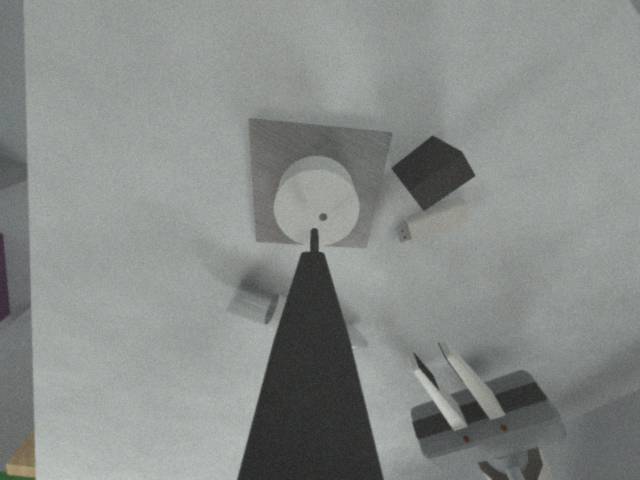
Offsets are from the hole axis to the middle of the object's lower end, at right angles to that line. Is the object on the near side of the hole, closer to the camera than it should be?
No
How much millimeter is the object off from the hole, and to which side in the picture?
5.3 mm to the left
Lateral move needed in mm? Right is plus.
5.3 mm
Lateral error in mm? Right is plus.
-5.3 mm
